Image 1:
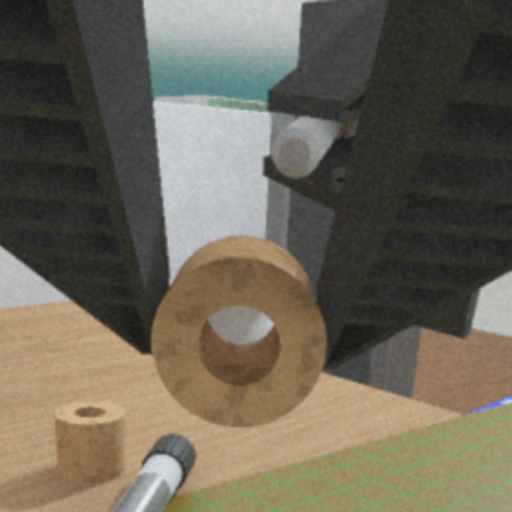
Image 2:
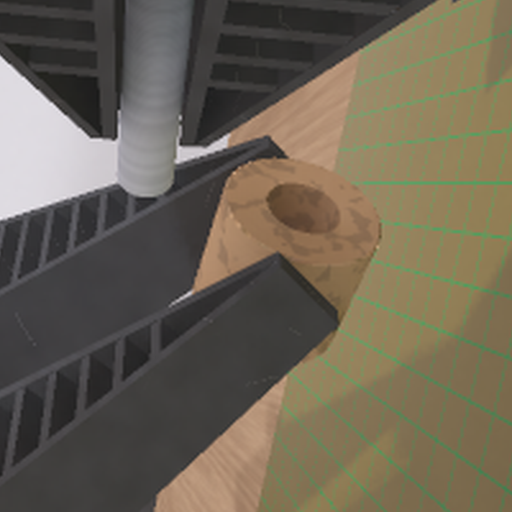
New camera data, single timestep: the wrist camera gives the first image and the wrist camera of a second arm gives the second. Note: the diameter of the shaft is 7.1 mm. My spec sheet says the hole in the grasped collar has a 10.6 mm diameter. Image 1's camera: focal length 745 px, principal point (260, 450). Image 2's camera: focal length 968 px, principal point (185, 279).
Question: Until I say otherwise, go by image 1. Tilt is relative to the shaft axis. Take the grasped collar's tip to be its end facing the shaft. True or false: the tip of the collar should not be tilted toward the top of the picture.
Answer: False
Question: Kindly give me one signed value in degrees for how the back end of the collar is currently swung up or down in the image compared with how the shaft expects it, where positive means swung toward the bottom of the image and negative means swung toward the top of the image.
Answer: -6°
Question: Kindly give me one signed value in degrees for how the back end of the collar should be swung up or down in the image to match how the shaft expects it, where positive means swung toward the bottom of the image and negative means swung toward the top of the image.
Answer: +6°
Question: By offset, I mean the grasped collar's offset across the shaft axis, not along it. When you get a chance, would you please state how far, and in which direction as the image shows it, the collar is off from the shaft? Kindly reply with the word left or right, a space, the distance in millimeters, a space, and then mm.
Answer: left 7 mm
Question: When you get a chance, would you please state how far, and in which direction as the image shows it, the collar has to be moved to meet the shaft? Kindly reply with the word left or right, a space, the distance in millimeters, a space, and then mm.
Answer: right 7 mm
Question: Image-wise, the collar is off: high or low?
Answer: Low
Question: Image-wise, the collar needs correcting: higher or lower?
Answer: Higher
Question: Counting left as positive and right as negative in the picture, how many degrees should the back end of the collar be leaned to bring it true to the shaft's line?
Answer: 10°
